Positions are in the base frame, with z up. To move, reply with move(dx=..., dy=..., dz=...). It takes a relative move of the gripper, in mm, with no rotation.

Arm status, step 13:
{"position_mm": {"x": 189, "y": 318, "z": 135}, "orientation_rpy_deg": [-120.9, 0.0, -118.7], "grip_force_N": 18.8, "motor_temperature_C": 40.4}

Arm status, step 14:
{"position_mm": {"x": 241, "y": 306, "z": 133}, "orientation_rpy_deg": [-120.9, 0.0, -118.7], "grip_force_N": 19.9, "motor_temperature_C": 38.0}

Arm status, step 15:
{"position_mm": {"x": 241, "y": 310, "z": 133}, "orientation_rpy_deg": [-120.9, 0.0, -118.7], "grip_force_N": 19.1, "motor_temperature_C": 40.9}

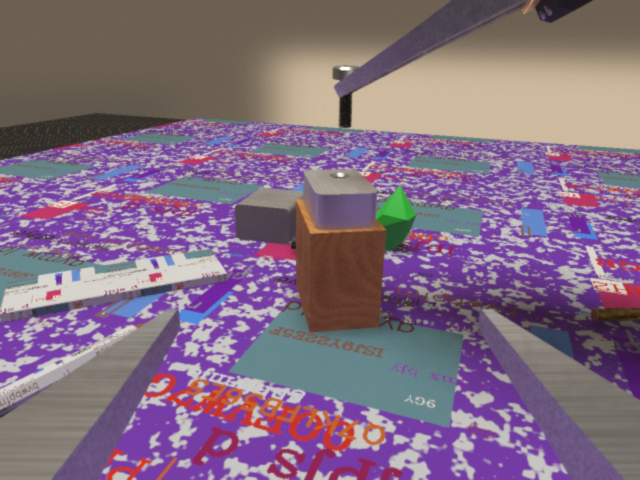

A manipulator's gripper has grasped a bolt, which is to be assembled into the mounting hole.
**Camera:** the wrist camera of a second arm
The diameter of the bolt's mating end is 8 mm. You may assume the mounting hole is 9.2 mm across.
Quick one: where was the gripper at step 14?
{"x": 241, "y": 306, "z": 133}
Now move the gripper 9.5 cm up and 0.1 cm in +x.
move(dx=1, dy=0, dz=95)
